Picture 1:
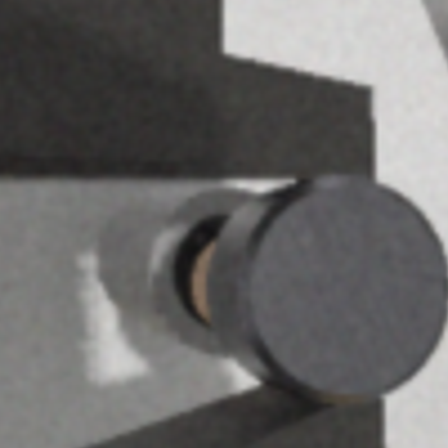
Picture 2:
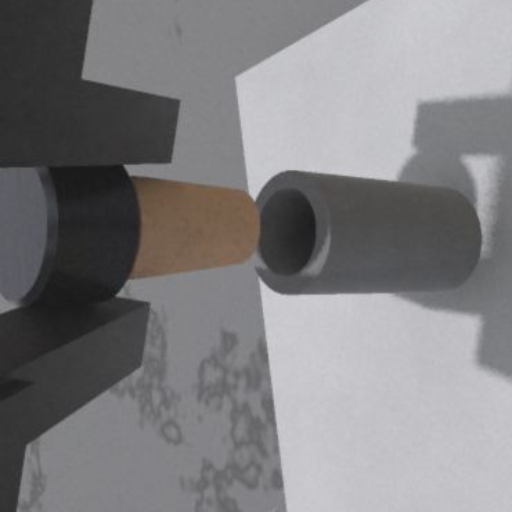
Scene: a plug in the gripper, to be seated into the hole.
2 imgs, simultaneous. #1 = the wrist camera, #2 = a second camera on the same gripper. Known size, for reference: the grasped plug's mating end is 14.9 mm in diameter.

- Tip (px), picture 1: (242, 284)
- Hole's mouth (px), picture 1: (231, 272)
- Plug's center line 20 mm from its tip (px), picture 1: (294, 287)
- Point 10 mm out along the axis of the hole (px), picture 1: (253, 276)
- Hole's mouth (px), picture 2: (286, 231)
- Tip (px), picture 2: (236, 226)
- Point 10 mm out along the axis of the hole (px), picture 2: (240, 229)
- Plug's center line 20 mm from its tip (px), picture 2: (127, 227)
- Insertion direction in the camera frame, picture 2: [0.72, 0.12, 0.69]
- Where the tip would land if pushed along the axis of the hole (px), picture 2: (294, 229)
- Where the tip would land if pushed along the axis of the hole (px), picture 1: (216, 279)
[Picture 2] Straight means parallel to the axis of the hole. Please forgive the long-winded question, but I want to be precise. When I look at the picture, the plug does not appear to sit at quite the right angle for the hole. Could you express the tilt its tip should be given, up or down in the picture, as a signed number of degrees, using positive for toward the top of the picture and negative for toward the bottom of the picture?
-2°
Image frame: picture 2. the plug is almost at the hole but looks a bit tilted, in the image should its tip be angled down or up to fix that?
its tip should be angled down.
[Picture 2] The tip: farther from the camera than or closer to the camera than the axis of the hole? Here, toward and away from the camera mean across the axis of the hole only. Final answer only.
Closer
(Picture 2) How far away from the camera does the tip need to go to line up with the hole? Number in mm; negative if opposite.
2
